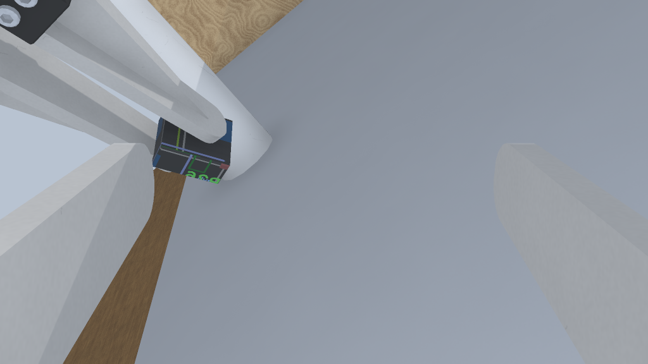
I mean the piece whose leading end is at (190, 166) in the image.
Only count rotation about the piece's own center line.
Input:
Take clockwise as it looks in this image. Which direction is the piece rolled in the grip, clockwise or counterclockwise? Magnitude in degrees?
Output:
21° counterclockwise
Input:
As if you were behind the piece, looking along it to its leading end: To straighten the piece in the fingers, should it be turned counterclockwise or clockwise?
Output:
counterclockwise
